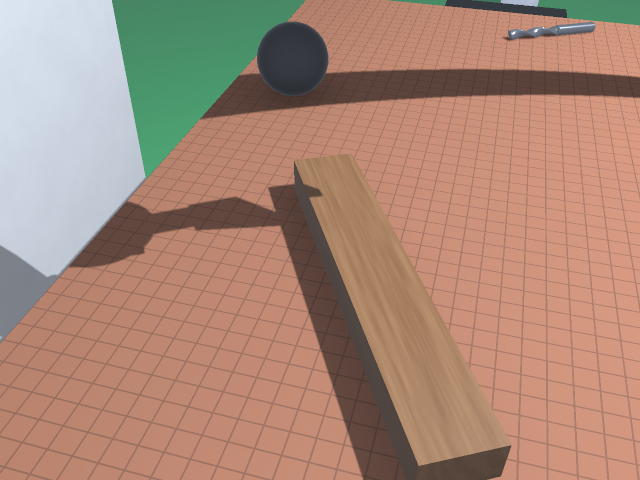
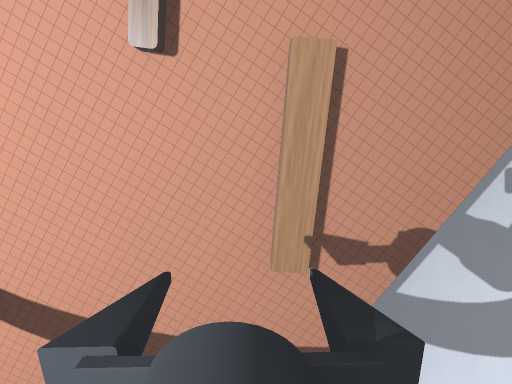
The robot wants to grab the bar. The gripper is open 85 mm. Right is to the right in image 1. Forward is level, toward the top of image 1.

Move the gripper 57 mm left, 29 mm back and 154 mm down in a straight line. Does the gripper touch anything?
No.
